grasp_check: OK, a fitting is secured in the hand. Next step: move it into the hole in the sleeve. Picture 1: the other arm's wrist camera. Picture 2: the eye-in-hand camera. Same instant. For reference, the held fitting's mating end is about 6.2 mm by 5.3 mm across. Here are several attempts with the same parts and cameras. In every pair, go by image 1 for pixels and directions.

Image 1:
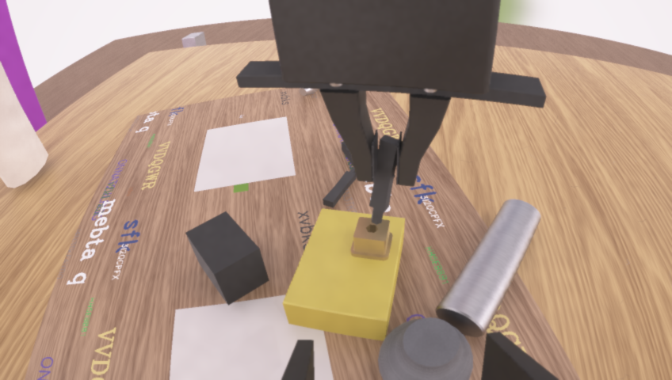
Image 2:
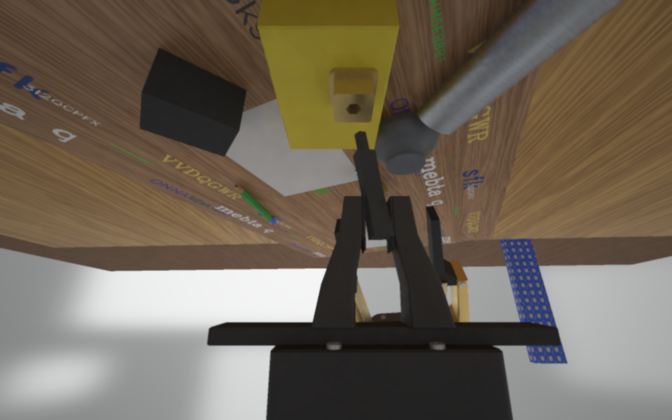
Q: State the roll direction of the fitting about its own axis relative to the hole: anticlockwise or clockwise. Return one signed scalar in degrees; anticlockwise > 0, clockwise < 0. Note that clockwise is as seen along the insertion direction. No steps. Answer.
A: -18.0
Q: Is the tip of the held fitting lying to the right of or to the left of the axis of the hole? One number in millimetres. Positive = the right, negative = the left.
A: 2
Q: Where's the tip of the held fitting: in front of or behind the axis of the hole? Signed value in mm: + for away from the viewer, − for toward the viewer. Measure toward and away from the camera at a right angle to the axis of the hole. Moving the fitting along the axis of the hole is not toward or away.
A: -5
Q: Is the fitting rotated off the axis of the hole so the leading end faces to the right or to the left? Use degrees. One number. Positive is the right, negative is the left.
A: -7.4
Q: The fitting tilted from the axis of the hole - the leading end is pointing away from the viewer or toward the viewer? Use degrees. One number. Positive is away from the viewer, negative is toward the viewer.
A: 0.6
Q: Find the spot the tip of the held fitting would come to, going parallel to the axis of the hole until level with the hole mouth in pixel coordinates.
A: (376, 235)
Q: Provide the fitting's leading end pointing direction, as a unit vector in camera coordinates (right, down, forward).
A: [-0.08, 0.77, 0.63]

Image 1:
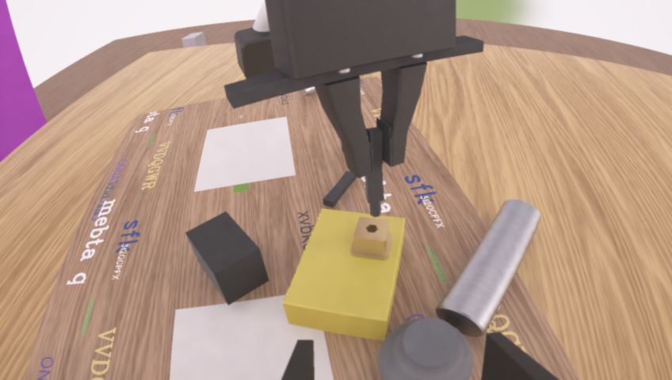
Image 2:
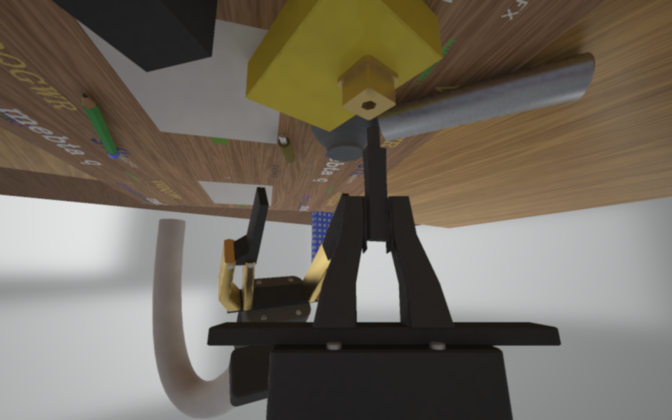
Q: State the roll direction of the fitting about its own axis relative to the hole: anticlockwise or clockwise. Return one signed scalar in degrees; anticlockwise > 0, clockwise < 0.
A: 23.5
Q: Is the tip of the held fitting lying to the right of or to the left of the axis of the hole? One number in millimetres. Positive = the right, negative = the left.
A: 2
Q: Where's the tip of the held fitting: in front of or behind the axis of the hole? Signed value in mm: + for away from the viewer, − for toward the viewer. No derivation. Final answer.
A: 0
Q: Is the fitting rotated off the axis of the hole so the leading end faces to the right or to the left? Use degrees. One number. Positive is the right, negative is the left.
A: 2.5
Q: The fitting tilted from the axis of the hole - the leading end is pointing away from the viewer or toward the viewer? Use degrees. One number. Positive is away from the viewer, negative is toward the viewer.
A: -2.8
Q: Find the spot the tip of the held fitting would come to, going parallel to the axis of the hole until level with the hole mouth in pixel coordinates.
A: (375, 228)
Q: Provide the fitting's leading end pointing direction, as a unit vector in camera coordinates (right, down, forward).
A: [0.09, 0.81, 0.57]

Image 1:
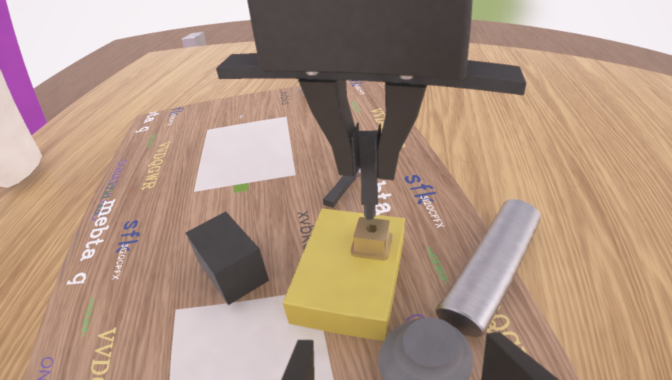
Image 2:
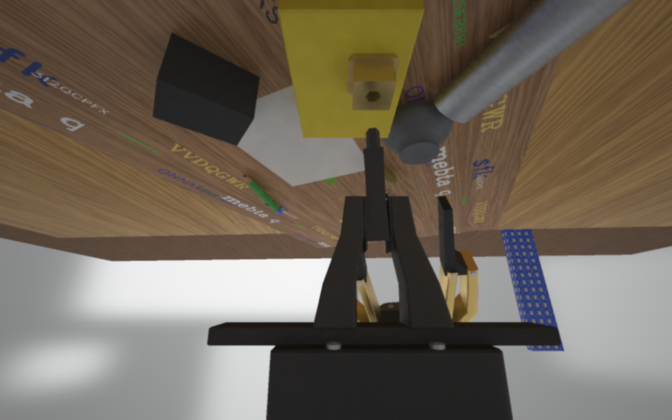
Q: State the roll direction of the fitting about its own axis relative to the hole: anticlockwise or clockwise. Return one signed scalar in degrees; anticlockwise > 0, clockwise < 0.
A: 10.3
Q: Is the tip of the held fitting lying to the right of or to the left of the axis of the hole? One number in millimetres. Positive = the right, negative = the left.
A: -1
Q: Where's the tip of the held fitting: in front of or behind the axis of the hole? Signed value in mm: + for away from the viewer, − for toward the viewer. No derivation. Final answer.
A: -6
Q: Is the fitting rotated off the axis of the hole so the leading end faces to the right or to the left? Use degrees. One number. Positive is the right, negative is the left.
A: 0.2
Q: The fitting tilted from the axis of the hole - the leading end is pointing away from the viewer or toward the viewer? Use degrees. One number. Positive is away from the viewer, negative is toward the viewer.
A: 1.6
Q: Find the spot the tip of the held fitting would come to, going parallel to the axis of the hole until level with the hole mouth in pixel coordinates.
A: (369, 235)
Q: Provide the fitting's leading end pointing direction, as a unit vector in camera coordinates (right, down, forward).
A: [0.06, 0.77, 0.64]

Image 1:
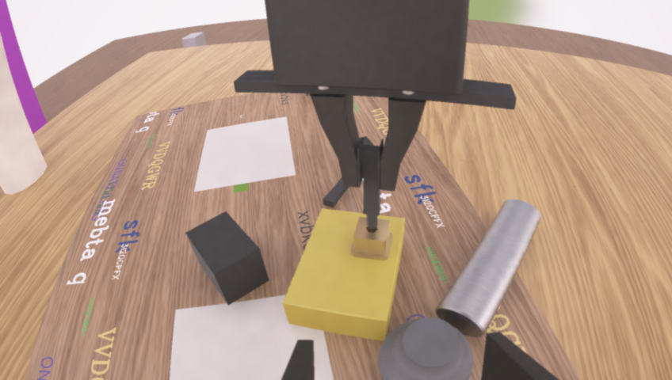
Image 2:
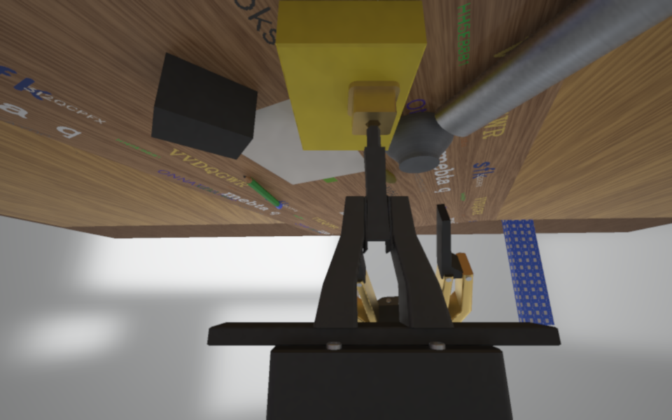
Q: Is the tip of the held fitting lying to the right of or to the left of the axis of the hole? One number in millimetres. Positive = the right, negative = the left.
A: 0
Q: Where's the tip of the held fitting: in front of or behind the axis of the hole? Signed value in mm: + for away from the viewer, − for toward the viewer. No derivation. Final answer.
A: 0
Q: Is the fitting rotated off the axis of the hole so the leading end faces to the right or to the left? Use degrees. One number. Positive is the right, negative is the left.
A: 0.0
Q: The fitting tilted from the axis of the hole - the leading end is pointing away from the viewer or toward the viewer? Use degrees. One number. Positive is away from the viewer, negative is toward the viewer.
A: 0.0
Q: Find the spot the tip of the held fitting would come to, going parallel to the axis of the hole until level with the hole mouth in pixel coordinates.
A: (372, 228)
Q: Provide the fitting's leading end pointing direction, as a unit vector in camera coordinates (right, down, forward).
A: [0.05, 0.78, 0.62]

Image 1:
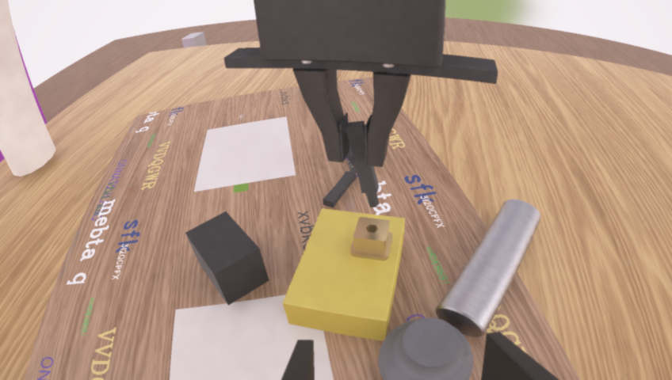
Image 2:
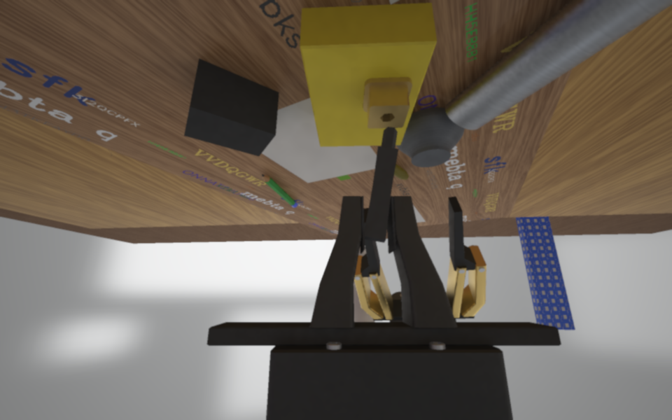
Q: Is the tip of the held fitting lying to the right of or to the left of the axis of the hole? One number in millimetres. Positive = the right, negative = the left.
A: 1
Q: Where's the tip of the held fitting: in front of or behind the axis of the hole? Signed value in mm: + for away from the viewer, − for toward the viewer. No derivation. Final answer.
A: 7
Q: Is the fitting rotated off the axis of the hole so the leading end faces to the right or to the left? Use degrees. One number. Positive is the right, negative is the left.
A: 10.6
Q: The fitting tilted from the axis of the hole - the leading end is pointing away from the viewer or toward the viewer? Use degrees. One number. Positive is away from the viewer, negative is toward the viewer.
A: -2.0
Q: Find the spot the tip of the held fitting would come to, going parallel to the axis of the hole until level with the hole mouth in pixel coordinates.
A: (373, 220)
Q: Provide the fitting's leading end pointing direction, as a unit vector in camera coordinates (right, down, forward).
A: [0.23, 0.79, 0.57]
